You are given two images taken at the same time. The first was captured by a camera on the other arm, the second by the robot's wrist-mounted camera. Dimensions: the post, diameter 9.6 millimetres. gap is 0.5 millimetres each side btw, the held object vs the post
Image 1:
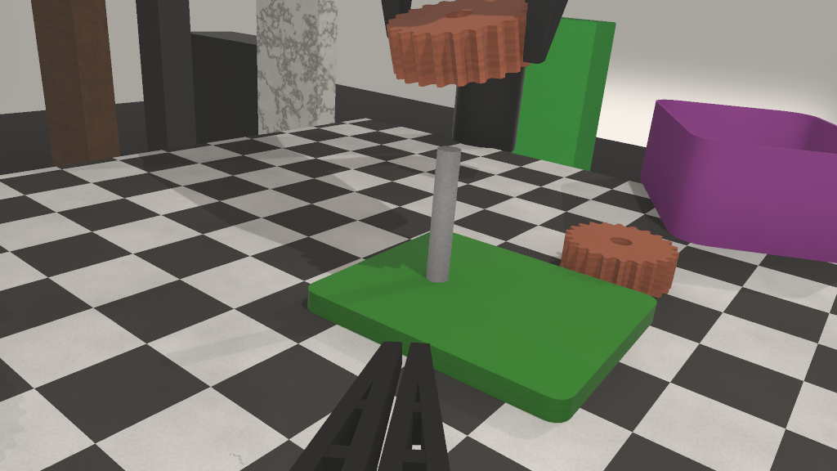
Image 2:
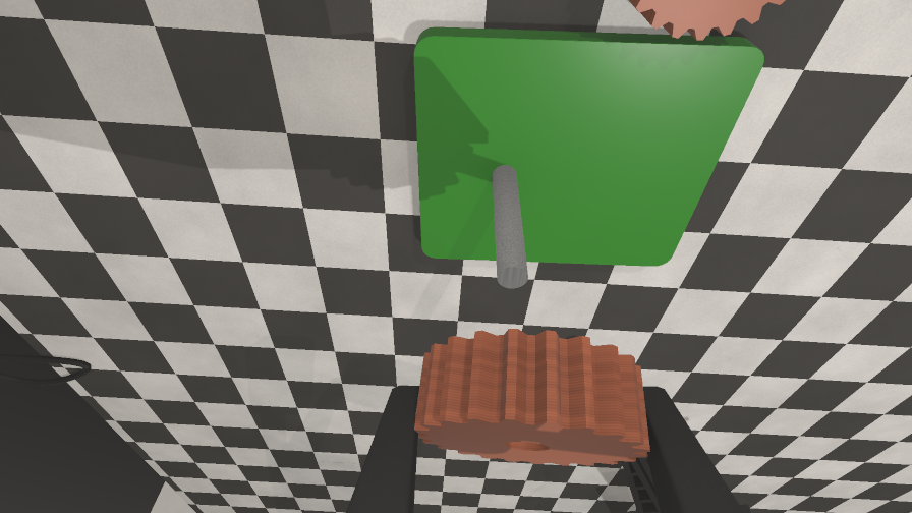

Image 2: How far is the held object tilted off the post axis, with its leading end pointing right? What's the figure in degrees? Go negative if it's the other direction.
6
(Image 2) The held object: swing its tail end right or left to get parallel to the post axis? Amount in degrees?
Right, 6 deg
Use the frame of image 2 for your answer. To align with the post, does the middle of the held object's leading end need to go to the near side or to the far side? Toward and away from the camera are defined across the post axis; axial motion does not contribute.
Far side
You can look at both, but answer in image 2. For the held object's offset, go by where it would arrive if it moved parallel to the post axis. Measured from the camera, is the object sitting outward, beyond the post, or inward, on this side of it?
Inward
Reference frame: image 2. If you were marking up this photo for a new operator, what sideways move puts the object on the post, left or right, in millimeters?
Left, 2.0 mm
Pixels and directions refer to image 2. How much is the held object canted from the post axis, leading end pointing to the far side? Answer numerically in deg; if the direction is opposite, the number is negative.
-14
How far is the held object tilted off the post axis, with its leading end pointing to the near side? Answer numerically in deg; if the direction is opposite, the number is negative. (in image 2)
14
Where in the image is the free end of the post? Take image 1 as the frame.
[449, 148]
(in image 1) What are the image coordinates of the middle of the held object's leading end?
[463, 63]
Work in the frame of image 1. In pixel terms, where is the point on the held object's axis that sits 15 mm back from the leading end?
[459, 22]
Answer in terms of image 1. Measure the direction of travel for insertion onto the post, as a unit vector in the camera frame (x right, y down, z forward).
[-0.07, 0.93, 0.36]
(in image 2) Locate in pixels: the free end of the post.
[512, 278]
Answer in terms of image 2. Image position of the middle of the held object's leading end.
[528, 370]
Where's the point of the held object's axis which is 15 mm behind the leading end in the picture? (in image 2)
[527, 432]
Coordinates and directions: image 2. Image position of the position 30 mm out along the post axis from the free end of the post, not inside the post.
[519, 360]
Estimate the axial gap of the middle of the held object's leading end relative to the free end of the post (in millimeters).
33.6 mm
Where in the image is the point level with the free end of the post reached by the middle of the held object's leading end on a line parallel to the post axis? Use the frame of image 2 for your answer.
[519, 275]
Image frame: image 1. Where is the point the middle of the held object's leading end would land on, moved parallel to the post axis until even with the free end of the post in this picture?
[454, 149]
